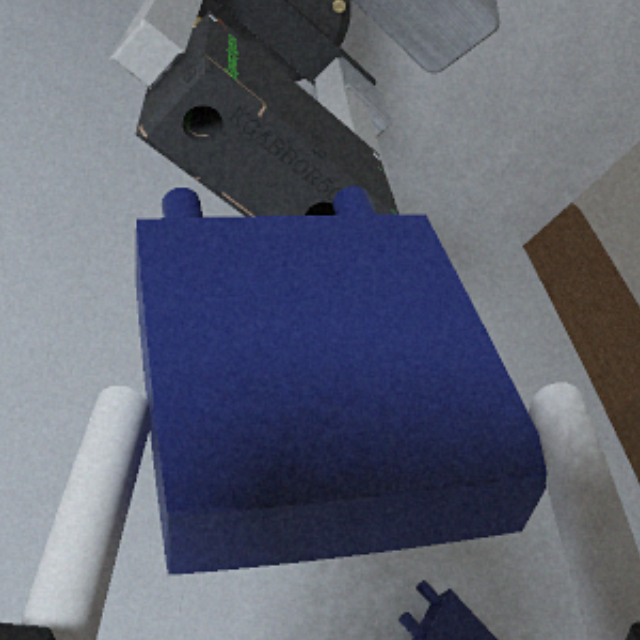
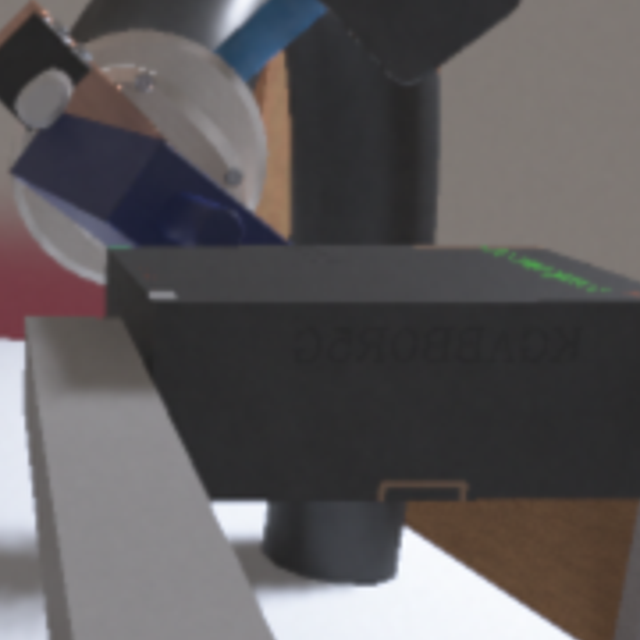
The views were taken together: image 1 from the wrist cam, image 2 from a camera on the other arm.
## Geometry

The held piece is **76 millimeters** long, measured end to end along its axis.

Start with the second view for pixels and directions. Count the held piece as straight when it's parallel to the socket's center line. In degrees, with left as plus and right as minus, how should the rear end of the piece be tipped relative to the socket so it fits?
-10°
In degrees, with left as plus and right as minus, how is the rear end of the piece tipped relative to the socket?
+10°
